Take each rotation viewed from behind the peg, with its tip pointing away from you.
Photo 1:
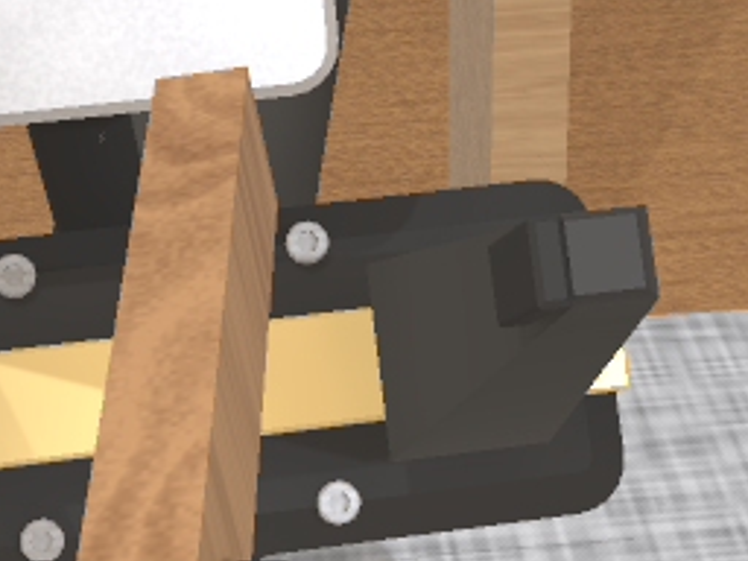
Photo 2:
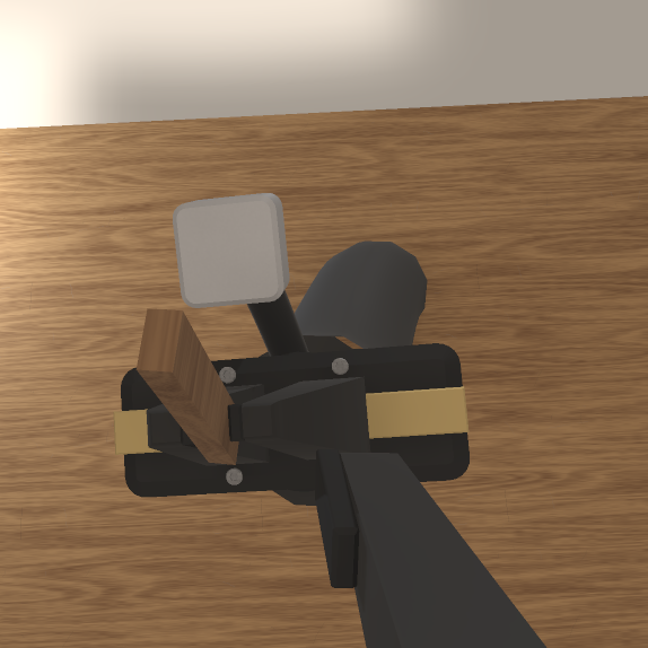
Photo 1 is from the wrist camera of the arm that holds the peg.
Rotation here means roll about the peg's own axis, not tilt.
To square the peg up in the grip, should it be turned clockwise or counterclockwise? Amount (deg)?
9° clockwise
